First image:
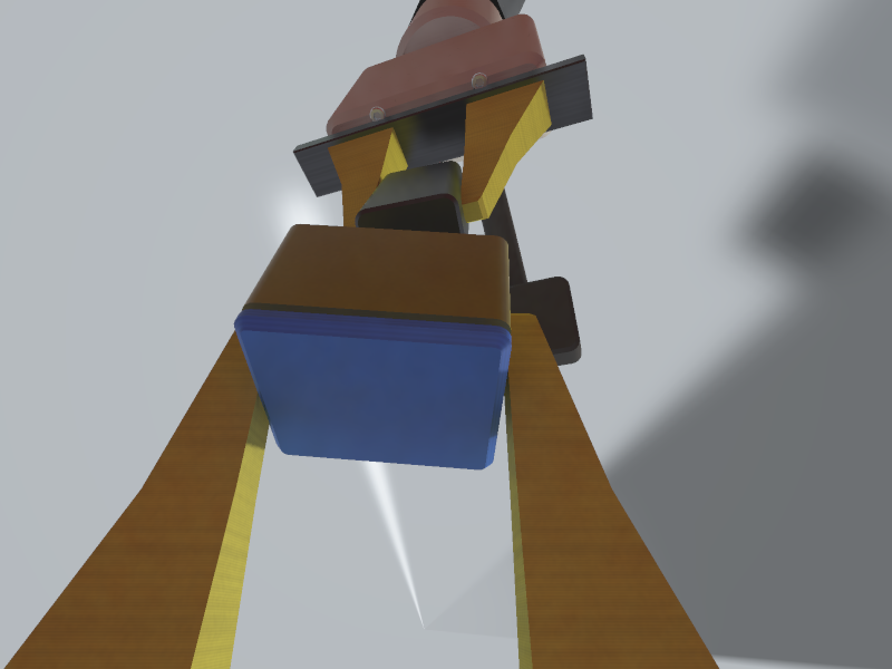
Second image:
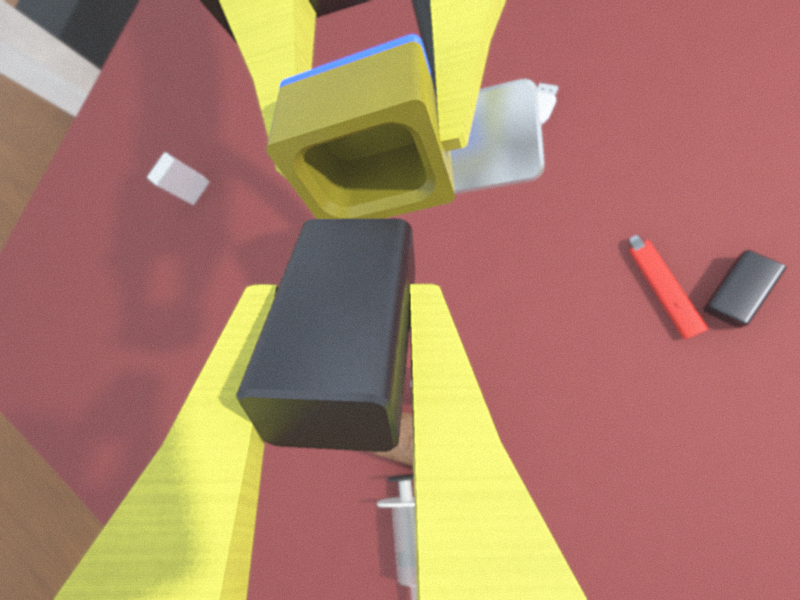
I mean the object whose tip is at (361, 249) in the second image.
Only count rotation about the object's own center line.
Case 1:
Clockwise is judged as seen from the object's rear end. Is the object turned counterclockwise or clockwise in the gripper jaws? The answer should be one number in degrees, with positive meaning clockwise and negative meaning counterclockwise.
-5

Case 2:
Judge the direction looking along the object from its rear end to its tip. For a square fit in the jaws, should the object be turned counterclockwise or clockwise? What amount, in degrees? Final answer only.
clockwise, 5 degrees

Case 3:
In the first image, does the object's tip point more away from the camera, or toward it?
toward

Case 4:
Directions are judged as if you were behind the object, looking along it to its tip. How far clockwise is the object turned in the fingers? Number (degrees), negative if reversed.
-5

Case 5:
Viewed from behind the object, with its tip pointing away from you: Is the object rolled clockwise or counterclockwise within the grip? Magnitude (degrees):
counterclockwise, 5 degrees
